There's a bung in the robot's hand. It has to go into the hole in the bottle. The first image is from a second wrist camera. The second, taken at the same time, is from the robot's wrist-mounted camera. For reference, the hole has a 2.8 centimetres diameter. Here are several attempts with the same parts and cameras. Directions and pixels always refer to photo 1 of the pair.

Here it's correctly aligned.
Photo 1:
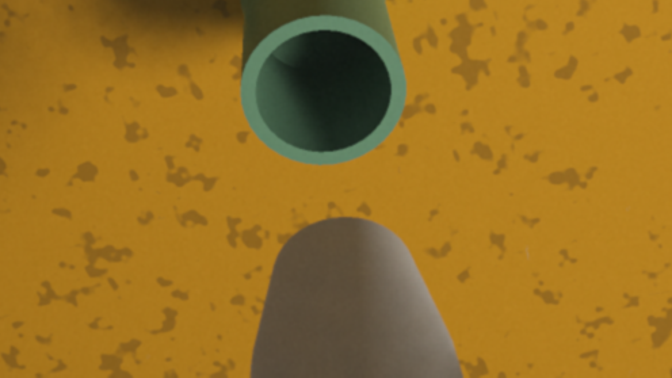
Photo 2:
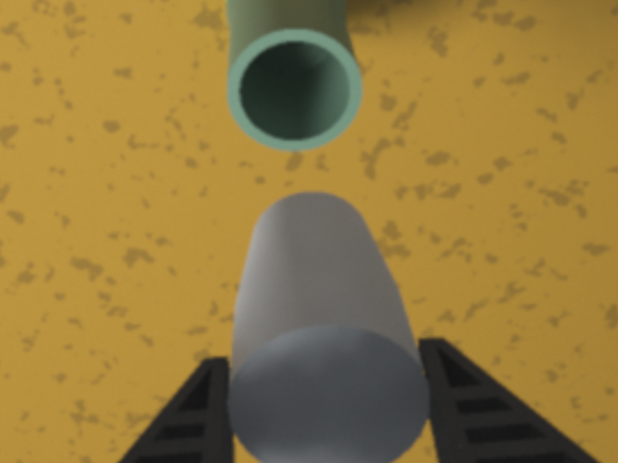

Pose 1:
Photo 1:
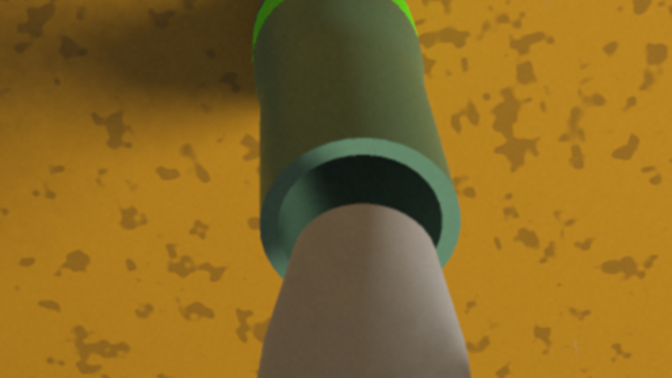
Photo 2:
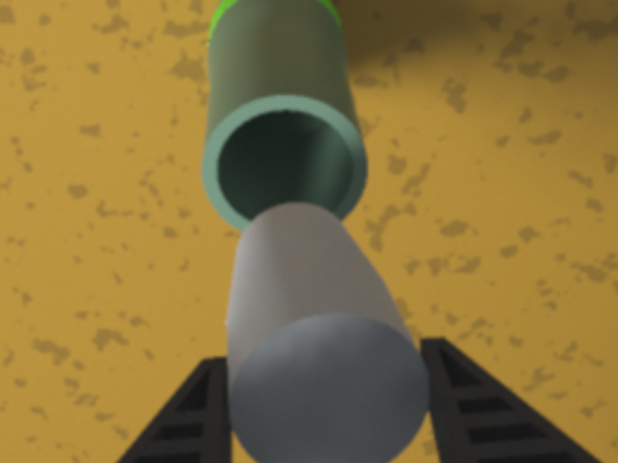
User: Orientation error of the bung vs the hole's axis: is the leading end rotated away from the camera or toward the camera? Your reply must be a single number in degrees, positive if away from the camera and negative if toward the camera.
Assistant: -3
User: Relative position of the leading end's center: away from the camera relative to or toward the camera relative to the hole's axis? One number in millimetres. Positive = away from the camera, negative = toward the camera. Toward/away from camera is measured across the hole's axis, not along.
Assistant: -6.9
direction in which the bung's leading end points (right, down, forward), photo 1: [0.08, -0.46, 0.89]

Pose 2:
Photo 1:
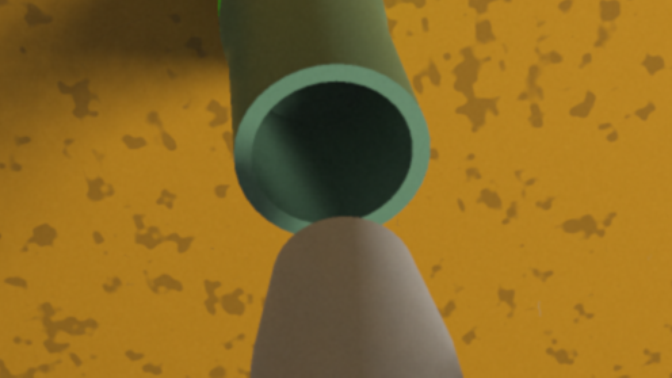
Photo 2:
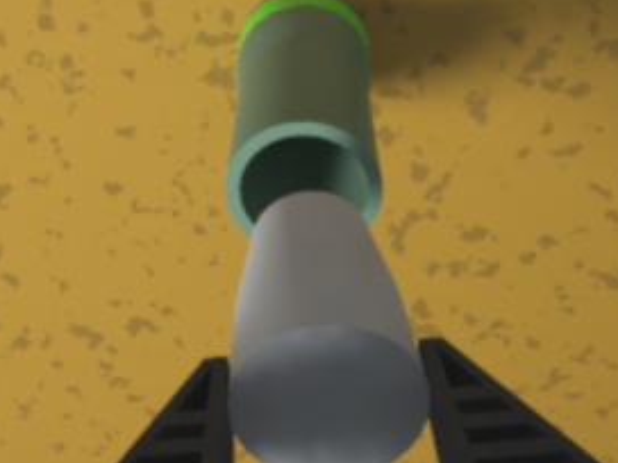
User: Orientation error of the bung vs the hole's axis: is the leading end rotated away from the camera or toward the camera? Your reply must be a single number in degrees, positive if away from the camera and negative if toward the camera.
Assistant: 0
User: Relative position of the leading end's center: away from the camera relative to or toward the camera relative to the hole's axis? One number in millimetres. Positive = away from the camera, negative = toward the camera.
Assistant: 6.1
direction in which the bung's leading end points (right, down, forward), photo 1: [0.00, -0.37, 0.93]

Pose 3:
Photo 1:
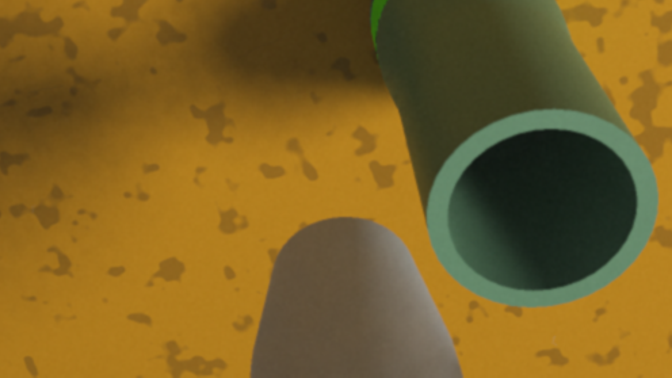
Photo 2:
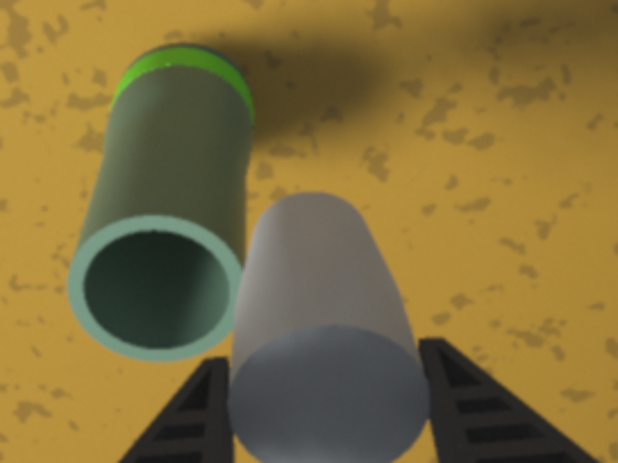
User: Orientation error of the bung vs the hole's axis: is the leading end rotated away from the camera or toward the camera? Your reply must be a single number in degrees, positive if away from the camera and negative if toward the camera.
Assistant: 0
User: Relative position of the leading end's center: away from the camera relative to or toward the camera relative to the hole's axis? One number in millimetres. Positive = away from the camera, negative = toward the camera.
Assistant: 3.3
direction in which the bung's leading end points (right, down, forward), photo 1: [0.00, -0.37, 0.93]
